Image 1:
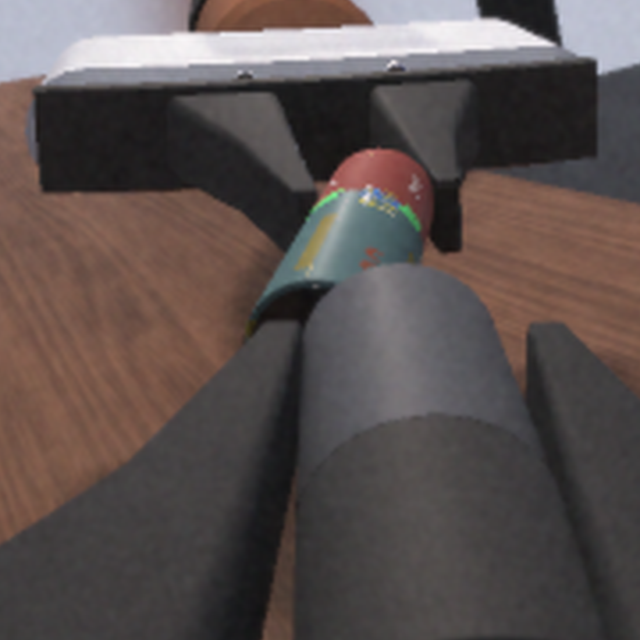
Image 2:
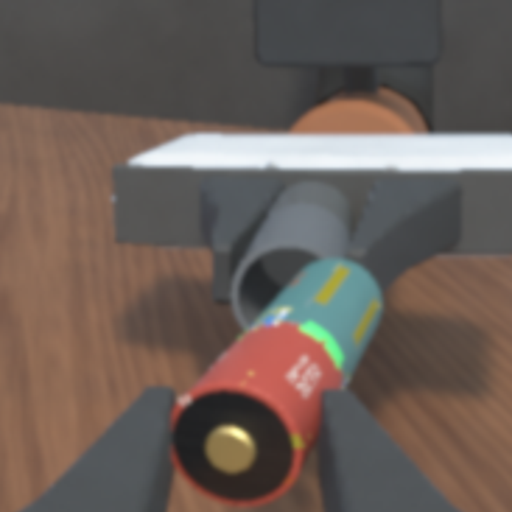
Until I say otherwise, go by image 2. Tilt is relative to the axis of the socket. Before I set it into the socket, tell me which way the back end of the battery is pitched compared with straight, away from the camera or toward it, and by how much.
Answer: Away from the camera by 2°
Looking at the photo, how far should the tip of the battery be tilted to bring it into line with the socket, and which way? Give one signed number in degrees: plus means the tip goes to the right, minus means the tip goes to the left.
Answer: -9°
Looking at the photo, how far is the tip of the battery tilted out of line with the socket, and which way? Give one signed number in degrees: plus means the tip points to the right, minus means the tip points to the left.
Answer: 9°
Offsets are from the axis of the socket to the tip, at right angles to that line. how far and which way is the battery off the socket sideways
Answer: 9.2 mm right
